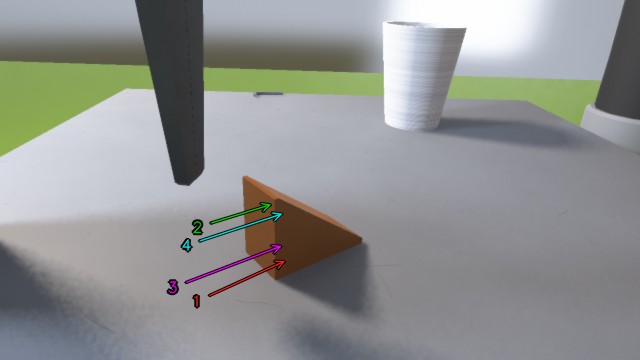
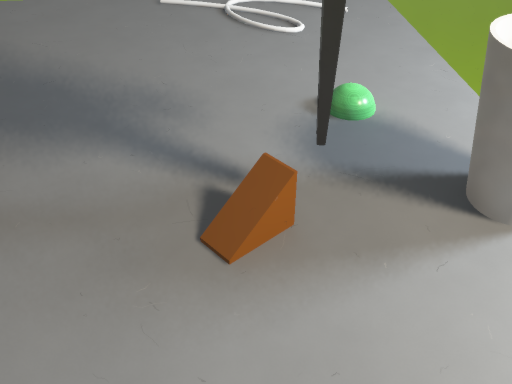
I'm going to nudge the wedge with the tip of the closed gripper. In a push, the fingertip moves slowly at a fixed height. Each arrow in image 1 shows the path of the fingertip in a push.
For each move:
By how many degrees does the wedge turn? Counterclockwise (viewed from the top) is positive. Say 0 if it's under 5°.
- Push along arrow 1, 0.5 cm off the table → 12
